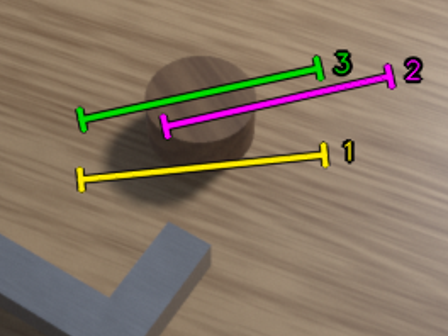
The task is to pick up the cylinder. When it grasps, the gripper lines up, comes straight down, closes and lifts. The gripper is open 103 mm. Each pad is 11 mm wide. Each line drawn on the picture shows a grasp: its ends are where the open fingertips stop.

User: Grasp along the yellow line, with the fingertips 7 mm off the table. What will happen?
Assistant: It slips out as the fingers close.
